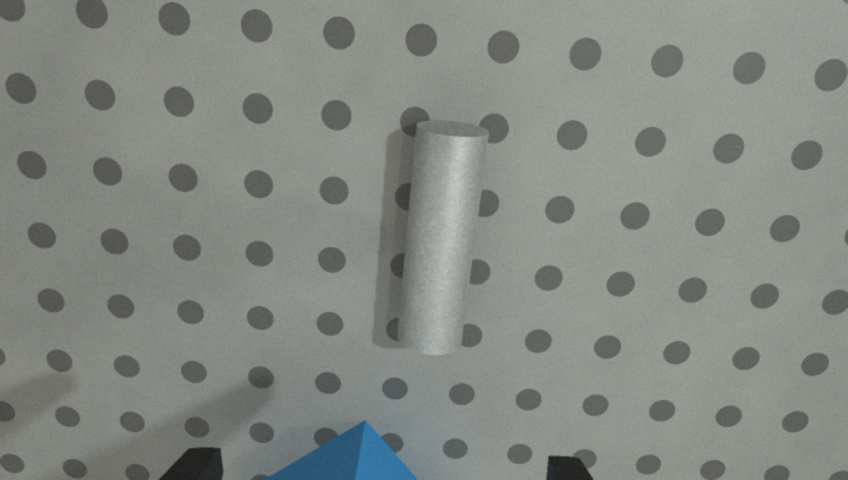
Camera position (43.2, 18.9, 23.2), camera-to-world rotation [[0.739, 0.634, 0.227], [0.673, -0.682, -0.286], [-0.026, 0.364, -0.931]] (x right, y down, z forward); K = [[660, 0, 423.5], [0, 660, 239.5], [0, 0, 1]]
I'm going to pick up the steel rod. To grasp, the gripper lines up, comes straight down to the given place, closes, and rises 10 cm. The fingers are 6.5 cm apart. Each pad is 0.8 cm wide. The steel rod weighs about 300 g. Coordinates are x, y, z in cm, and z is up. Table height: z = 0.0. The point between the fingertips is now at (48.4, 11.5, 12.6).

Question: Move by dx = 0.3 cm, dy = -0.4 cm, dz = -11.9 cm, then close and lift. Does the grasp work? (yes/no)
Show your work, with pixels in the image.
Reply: Open fingertips: (321, 255) and (496, 258)
Their height above the table: 0.7 cm
Way in: clear.
The fingers overlap it by 1.8 cm from their tips.
Width at the pads: 2.5 cm
Once gripped, the pads press on it about 10° from head-on.
Weight: about 300 g
Center of mass: (440, 239), 0.9 cm horizontally from the middle of where it's gripped
The pads can hold that.
Answer: yes

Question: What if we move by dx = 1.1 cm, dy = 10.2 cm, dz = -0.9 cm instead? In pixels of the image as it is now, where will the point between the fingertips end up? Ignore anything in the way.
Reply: (822, 120)

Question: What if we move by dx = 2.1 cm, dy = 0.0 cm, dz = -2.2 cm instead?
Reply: (458, 451)
